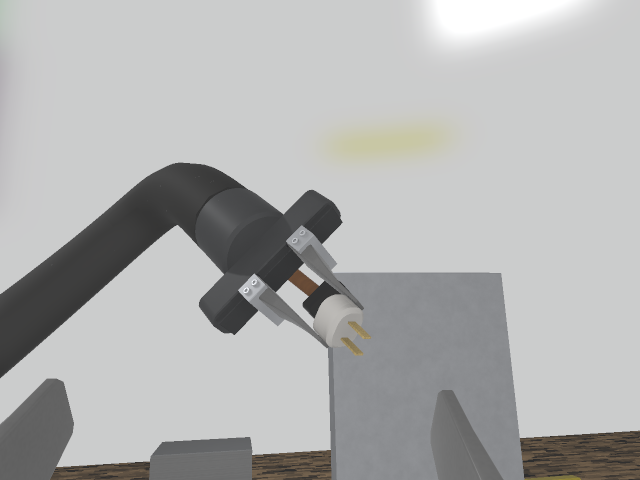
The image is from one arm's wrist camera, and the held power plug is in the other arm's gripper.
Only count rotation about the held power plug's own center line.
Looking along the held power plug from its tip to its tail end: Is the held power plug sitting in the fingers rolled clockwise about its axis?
No

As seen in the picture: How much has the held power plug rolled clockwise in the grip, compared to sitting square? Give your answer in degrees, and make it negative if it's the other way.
-31

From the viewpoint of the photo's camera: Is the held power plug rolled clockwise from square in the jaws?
No

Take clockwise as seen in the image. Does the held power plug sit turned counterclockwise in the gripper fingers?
Yes
